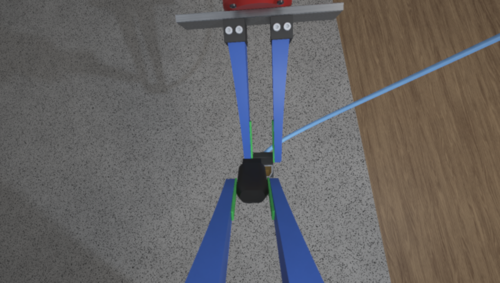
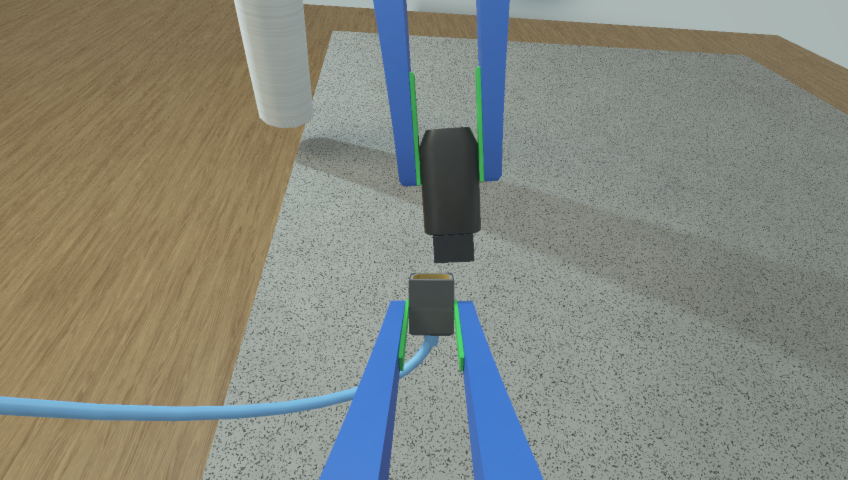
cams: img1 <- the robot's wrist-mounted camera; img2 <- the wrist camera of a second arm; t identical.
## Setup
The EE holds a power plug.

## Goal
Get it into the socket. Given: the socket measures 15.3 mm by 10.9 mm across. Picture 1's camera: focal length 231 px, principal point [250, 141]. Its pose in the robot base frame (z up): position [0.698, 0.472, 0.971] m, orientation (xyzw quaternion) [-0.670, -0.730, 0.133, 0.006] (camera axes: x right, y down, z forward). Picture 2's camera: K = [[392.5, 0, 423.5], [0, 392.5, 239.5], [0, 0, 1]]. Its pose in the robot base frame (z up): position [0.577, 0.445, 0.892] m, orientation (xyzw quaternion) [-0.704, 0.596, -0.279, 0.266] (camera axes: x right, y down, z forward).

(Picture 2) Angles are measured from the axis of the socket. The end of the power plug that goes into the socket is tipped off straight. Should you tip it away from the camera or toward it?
toward

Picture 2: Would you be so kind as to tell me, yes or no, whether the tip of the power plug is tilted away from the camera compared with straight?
Yes

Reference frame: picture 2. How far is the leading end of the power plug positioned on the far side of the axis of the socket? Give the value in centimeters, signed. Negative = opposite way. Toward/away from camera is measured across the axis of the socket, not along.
-1.37

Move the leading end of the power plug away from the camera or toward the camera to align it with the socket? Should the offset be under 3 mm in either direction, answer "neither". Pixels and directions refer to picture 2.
away

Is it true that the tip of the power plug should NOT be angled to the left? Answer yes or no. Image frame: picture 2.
no

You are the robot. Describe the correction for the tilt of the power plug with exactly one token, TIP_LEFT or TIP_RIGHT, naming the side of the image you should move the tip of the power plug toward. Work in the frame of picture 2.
TIP_LEFT

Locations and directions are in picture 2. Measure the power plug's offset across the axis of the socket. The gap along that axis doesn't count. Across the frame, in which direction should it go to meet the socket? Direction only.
left

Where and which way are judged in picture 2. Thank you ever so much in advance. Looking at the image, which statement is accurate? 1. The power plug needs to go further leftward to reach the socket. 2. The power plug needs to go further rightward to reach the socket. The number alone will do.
1
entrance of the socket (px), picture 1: [263, 171]
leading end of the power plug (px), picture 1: [251, 164]
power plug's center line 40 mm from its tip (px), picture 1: [252, 189]
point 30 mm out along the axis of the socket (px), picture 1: [262, 193]
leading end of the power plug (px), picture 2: [454, 258]
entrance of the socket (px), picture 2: [431, 276]
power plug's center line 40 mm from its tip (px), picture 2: [448, 152]
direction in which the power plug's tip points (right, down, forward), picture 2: [0.06, 0.97, 0.22]
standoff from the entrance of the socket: 0.97 cm
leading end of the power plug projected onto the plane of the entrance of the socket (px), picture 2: [453, 283]
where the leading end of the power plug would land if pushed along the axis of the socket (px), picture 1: [252, 158]
